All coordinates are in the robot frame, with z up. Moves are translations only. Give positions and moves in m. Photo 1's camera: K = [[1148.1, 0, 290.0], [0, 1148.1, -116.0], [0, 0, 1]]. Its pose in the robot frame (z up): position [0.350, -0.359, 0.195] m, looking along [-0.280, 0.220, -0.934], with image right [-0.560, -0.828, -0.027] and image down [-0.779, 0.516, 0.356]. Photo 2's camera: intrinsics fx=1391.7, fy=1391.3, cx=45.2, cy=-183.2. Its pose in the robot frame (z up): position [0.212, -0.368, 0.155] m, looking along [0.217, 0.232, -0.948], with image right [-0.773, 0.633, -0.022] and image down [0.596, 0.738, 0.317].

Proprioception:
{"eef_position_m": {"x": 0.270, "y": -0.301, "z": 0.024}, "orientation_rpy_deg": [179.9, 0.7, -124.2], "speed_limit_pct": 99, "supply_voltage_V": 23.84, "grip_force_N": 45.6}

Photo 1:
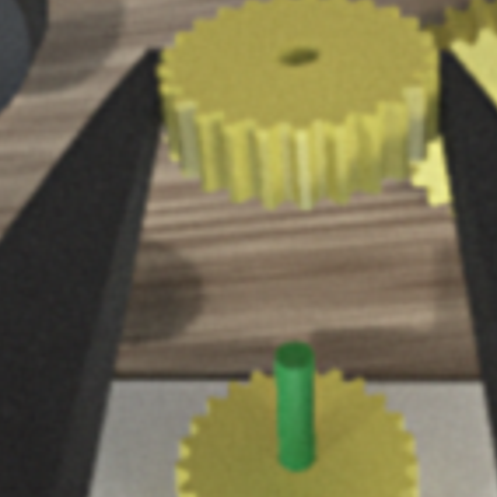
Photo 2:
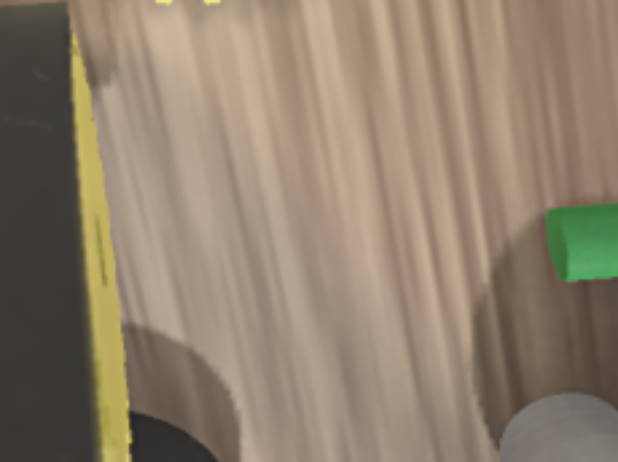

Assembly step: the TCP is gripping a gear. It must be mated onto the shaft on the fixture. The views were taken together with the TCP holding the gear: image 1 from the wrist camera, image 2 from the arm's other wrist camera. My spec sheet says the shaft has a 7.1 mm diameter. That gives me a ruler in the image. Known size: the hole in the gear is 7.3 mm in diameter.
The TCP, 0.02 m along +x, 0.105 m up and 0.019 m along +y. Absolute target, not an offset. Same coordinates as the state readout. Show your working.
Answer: Now at {"x": 0.270, "y": -0.301, "z": 0.024}
Move by {"x": 0.020, "y": 0.019, "z": 0.105}
x: 0.270 + 0.020 = 0.290
y: -0.301 + 0.019 = -0.282
z: 0.024 + 0.105 = 0.129
Answer: {"x": 0.290, "y": -0.282, "z": 0.129}

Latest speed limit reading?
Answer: 99%

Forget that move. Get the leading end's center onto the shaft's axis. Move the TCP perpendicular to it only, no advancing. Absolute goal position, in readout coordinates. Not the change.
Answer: {"x": 0.271, "y": -0.299, "z": 0.026}
